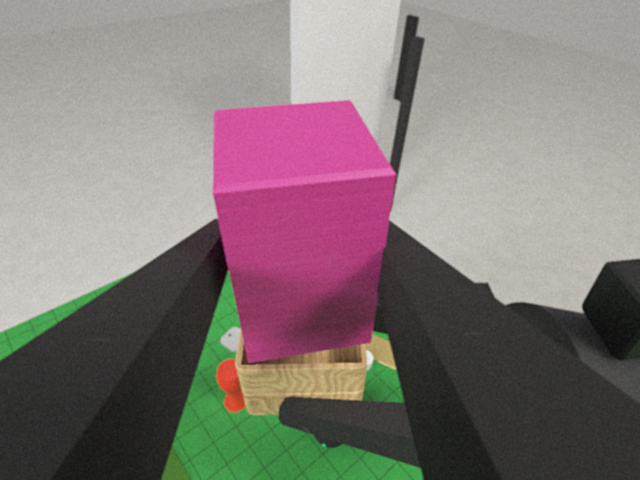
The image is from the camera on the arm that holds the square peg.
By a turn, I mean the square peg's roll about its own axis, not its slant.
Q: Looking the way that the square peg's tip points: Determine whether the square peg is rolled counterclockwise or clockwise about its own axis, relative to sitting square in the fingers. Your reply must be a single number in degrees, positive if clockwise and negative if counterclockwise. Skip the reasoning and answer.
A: -9.4

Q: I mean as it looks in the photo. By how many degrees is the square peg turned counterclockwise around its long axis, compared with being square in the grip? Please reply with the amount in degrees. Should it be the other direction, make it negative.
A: 9.4

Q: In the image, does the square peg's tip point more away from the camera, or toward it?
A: Away
